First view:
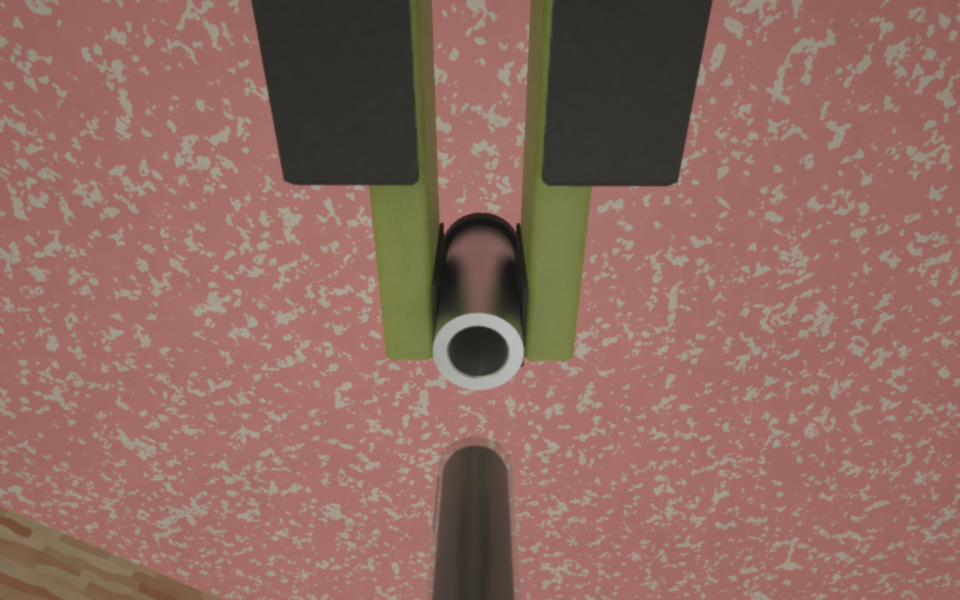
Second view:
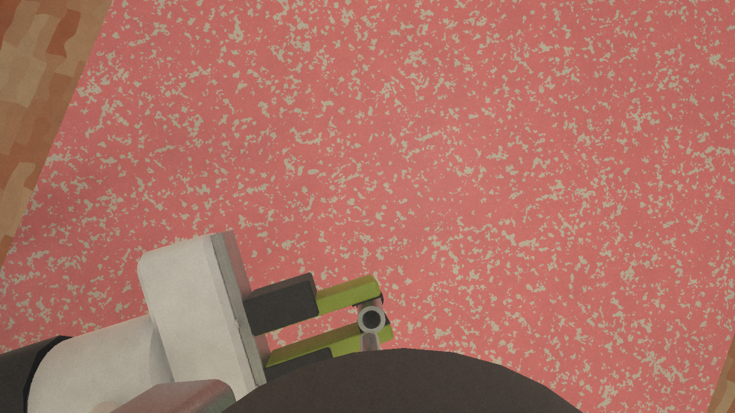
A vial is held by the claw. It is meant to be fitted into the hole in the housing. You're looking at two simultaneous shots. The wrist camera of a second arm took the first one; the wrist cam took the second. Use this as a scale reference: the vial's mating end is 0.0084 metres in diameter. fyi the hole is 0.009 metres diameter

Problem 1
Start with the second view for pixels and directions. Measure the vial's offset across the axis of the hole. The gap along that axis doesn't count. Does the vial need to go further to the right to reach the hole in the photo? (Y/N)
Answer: Y
